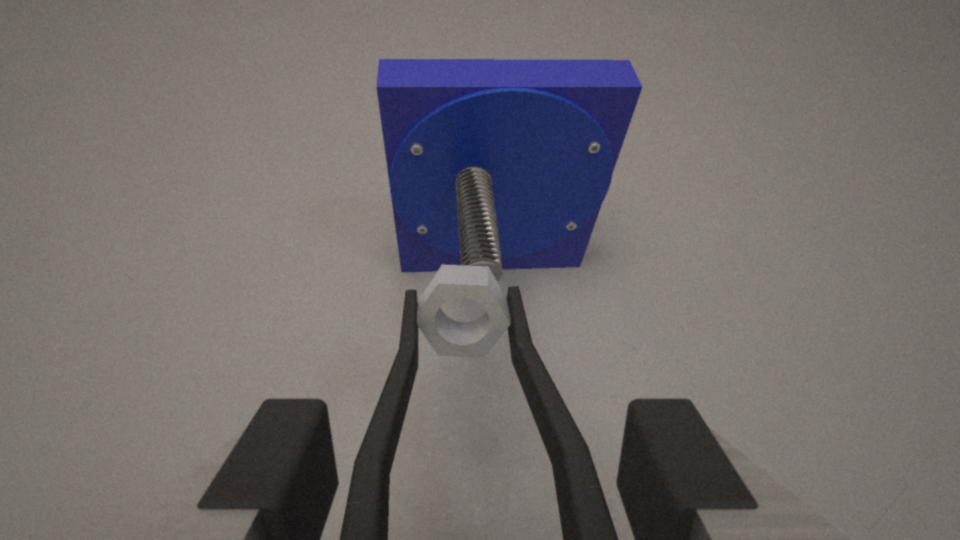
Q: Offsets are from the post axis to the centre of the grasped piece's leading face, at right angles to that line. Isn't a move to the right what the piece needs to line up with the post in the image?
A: Yes
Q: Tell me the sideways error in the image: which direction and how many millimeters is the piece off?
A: Left, 8.9 mm
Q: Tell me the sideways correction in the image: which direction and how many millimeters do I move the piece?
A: Right, 8.9 mm
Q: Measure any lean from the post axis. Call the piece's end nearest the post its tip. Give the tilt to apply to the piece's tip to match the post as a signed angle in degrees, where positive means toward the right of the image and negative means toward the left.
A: -4°
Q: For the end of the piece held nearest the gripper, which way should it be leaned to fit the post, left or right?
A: right
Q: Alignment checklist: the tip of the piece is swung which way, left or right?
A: right
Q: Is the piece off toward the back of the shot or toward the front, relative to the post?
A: Toward the front
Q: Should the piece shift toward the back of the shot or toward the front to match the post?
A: Toward the back
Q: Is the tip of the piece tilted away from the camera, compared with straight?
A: Yes
